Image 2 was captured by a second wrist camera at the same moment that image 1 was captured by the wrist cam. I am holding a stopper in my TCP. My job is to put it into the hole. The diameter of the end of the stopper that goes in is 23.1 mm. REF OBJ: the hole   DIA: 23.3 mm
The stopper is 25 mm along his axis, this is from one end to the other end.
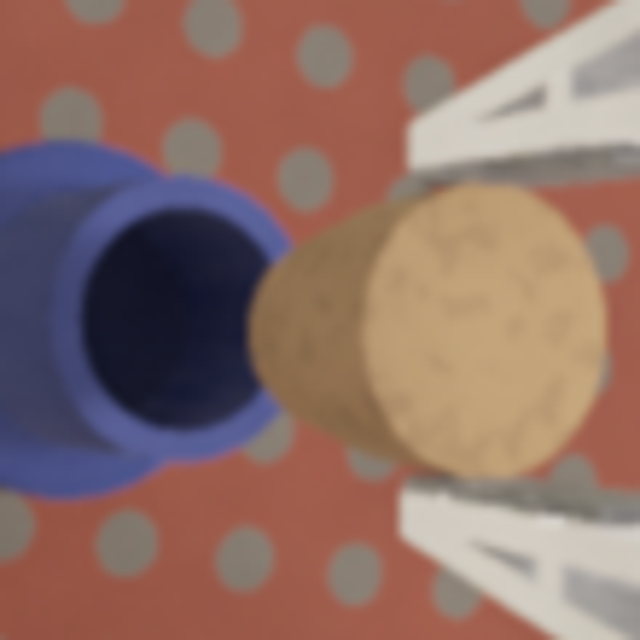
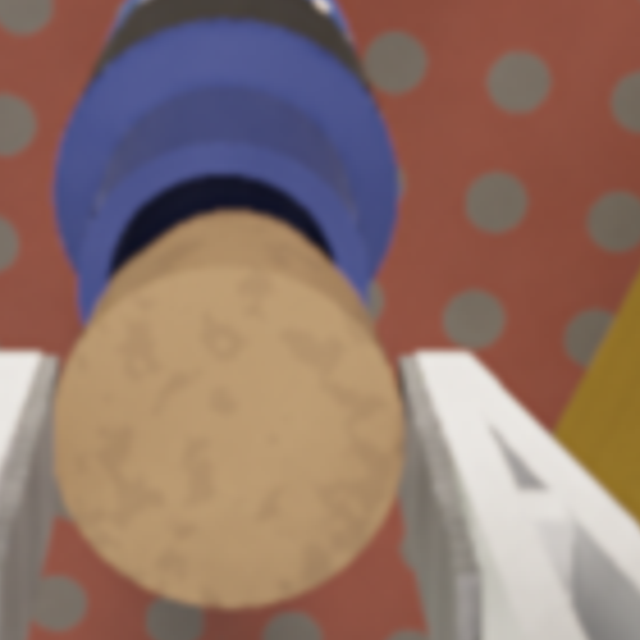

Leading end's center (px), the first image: [334, 332]
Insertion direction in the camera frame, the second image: [0.01, -0.13, 0.99]
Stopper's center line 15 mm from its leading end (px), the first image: [424, 331]
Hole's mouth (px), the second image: [222, 285]
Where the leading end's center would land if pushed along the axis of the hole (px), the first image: [232, 331]
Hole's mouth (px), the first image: [185, 319]
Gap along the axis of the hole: 21.6 mm
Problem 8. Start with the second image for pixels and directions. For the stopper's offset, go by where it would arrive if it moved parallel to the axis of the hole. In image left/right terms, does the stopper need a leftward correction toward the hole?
Yes
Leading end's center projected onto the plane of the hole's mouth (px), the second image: [234, 234]
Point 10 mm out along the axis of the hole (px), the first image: [229, 318]
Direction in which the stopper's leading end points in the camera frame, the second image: [0.02, -0.10, 0.99]
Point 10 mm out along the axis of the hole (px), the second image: [221, 323]
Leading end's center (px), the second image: [233, 314]
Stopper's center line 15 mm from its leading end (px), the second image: [230, 384]
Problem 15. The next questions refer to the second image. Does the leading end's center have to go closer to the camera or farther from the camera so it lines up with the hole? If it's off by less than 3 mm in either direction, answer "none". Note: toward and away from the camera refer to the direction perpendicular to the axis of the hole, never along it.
Farther
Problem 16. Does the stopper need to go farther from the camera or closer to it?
Farther from the camera, by 5.4 mm.
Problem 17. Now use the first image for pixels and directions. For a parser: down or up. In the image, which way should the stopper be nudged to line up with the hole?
up
